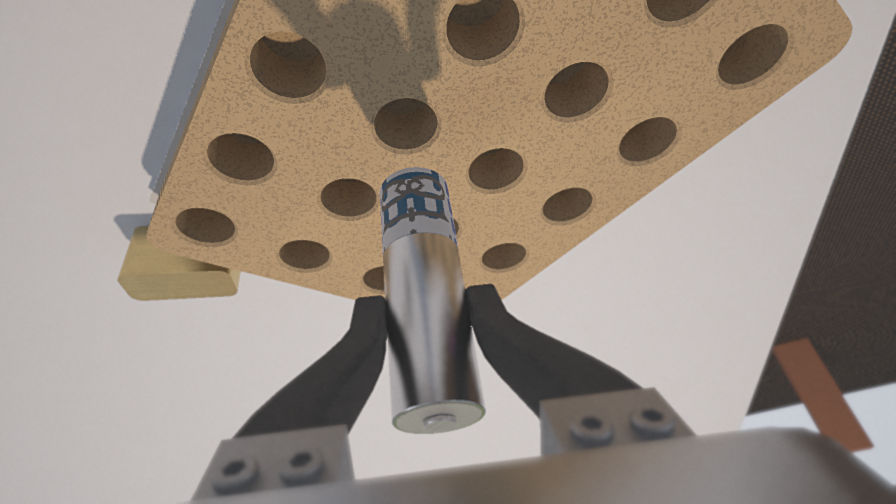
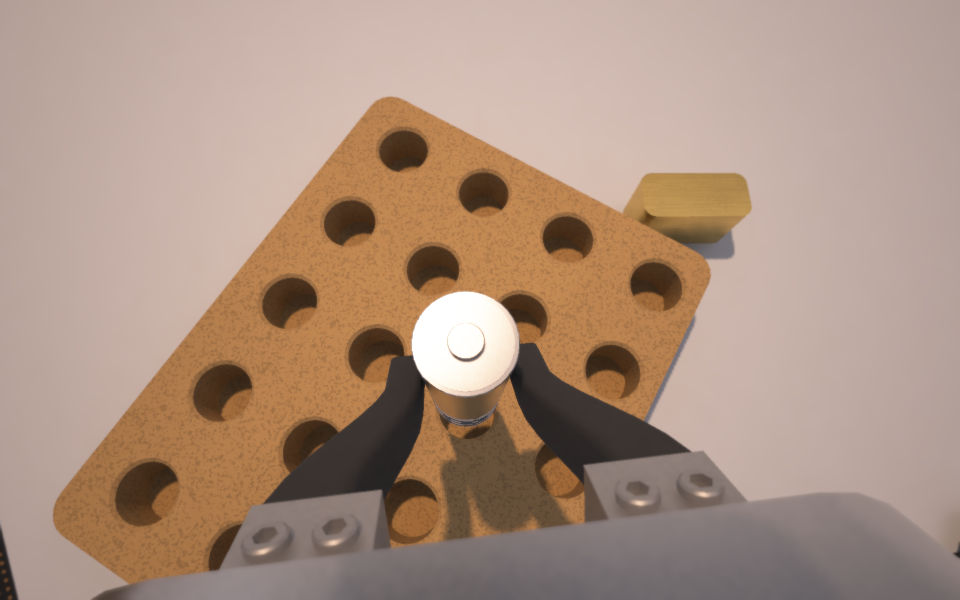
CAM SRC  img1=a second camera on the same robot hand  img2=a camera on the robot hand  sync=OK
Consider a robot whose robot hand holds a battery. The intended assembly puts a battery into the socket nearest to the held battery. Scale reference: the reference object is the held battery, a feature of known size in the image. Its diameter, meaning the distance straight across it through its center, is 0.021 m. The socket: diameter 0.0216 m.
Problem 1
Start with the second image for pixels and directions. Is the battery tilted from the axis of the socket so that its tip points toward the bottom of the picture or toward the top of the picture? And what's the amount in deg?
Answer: 0°
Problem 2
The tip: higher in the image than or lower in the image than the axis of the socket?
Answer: higher
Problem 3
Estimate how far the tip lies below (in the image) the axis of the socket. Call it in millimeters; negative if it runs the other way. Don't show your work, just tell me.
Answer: -2
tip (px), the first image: (414, 191)
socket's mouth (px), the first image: (406, 127)
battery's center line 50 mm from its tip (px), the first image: (430, 338)
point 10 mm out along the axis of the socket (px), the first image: (408, 147)
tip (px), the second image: (466, 393)
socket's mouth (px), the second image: (467, 409)
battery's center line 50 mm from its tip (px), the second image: (466, 362)
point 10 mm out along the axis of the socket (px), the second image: (467, 406)
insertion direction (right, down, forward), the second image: [-0.03, 0.30, 0.95]
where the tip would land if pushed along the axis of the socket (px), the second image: (466, 404)
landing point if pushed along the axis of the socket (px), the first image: (407, 131)
